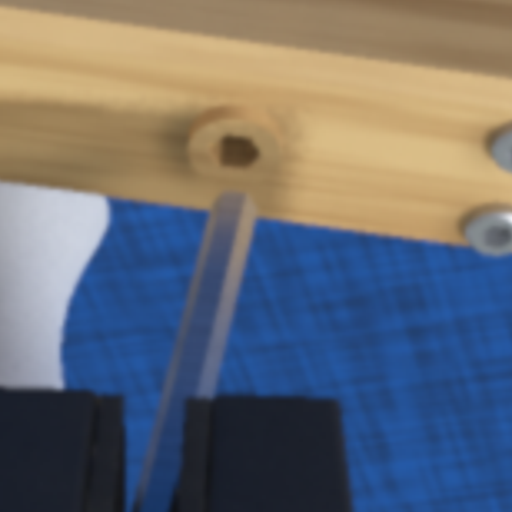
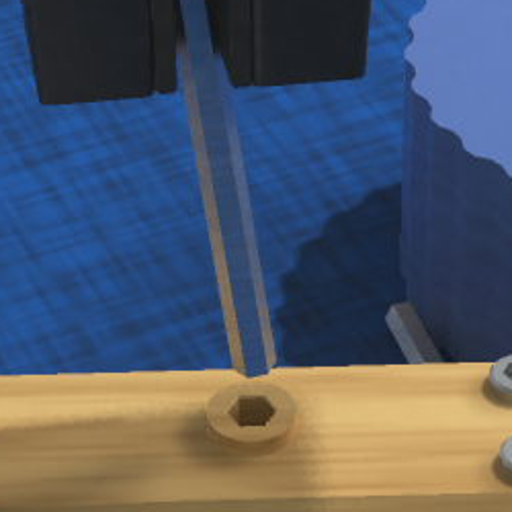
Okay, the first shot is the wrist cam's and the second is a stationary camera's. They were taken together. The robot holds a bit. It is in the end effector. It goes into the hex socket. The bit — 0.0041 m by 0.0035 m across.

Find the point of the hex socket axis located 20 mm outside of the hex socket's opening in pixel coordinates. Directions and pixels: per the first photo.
(221, 322)
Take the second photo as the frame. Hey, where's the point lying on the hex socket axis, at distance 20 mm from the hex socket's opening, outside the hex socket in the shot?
(247, 243)
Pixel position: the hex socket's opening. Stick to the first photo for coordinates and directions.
(234, 153)
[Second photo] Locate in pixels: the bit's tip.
(255, 367)
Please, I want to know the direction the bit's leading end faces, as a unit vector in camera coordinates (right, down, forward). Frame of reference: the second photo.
[0.15, 0.82, 0.55]
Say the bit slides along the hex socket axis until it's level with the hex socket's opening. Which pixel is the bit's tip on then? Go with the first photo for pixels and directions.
(238, 157)
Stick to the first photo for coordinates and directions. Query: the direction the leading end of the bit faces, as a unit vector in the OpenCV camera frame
[0.15, -0.63, 0.76]
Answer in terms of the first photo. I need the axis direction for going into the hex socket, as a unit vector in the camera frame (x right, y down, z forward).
[0.04, -0.72, 0.70]
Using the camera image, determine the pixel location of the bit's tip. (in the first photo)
(235, 205)
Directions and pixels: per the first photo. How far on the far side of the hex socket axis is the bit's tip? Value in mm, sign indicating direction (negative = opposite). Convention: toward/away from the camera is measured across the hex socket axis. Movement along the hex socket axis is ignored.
0.6
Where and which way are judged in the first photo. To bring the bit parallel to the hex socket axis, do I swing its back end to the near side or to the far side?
far side
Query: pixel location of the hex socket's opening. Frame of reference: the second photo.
(251, 410)
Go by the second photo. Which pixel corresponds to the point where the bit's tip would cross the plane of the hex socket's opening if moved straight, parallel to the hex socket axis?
(256, 414)
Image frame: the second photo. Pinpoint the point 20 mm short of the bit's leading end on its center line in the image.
(223, 185)
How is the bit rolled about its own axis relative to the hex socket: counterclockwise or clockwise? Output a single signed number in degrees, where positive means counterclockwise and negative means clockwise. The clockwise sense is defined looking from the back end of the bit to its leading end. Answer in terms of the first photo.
7
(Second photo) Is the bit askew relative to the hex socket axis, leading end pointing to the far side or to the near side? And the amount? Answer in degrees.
near side, 5°
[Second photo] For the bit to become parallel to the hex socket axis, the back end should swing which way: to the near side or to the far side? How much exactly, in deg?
near side, 5°
